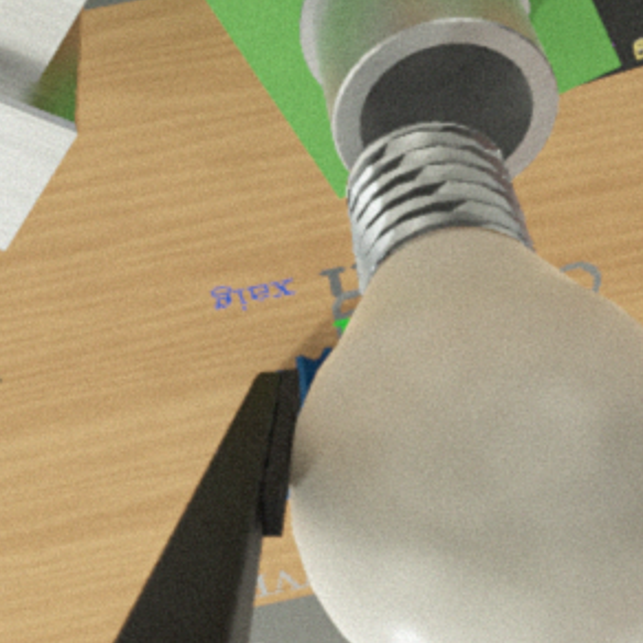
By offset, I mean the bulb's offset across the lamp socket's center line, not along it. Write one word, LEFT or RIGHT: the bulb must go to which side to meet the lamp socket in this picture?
RIGHT
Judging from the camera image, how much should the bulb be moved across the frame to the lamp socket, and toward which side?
6.0 mm toward the right
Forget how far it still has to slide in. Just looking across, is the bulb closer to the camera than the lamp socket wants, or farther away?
farther away
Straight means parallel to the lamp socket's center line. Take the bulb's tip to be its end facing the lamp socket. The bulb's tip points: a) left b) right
b
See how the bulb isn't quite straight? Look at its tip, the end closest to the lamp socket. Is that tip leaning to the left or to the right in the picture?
Right
